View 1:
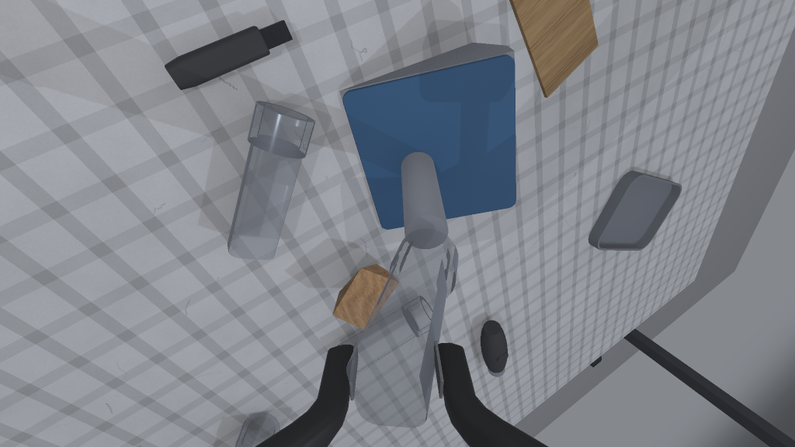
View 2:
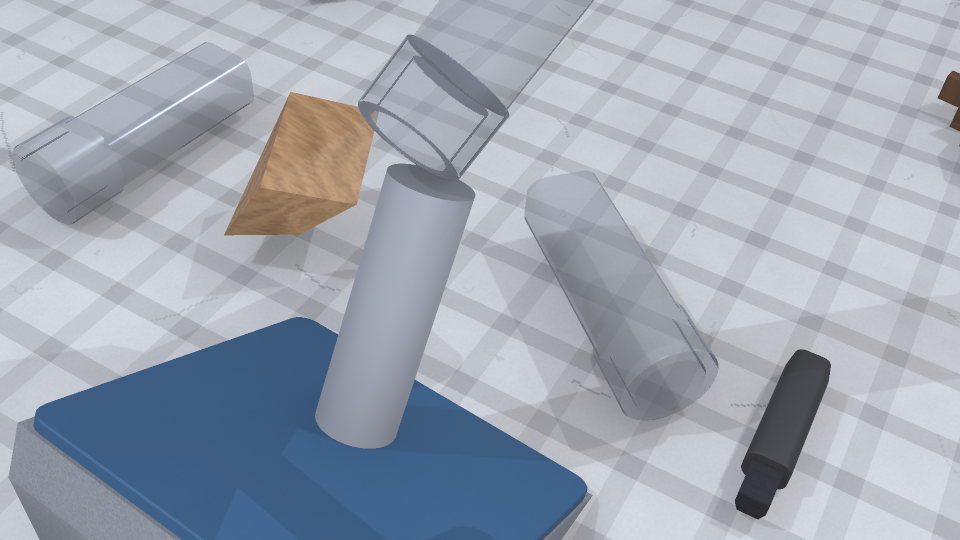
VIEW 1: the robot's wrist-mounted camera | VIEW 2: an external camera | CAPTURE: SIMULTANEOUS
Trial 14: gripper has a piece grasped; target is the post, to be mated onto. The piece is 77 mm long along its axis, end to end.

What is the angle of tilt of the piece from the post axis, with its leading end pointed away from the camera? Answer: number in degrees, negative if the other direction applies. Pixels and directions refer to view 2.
-1

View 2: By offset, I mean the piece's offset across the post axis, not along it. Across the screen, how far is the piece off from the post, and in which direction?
7.4 mm to the left

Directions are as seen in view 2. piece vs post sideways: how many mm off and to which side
7.4 mm, left

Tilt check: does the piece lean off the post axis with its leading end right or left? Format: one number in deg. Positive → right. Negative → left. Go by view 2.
-20

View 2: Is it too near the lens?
No

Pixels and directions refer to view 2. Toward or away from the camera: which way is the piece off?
Away from the camera
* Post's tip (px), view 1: (426, 232)
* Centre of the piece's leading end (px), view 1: (428, 256)
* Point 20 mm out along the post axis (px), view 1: (430, 263)
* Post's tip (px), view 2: (431, 182)
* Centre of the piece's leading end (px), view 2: (408, 140)
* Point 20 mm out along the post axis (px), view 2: (458, 95)
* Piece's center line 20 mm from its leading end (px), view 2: (464, 68)
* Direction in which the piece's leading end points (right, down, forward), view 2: [-0.61, 0.73, 0.29]
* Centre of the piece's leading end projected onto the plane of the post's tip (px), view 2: (401, 165)
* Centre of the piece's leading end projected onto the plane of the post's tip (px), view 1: (426, 247)
